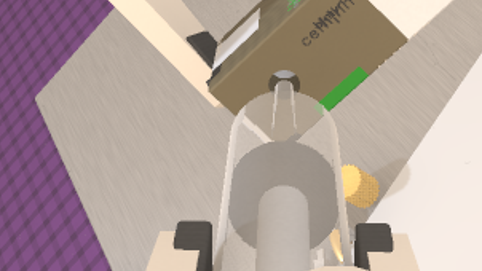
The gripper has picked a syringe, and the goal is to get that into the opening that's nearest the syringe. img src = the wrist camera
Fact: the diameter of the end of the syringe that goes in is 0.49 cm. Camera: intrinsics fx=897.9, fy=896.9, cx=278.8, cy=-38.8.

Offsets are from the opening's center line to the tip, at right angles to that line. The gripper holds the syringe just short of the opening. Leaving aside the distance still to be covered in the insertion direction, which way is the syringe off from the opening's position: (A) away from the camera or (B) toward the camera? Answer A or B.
B
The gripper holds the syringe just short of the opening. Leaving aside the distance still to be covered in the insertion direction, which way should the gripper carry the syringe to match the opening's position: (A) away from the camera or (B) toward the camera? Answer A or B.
A
